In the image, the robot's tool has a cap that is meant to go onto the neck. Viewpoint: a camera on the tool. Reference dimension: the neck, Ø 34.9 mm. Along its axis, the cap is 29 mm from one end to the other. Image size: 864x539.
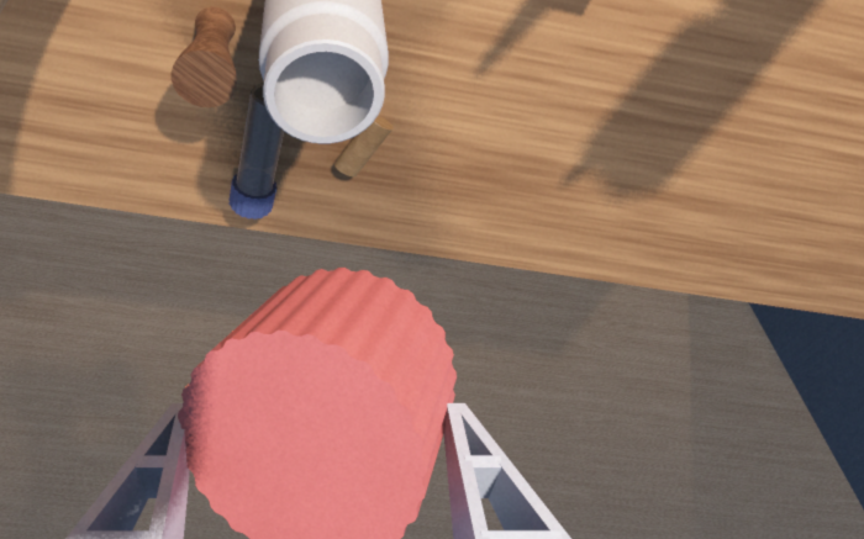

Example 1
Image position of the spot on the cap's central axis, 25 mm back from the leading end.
(305, 437)
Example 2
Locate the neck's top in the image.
(324, 96)
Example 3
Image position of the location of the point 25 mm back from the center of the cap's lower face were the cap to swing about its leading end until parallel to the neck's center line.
(354, 494)
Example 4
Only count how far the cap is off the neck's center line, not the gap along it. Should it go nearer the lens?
No
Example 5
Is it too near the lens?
Yes
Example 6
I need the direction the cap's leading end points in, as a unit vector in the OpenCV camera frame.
[0.32, -0.29, 0.90]
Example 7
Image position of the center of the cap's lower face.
(349, 367)
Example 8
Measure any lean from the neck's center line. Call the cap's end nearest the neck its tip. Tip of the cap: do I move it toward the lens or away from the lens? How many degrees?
Toward the lens, 29°
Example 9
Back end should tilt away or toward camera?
away
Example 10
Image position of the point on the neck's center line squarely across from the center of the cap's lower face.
(326, 374)
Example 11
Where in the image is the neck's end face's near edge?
(322, 43)
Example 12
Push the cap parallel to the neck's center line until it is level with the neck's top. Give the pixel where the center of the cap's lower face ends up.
(339, 89)
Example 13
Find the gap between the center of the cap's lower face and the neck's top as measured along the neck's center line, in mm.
95 mm
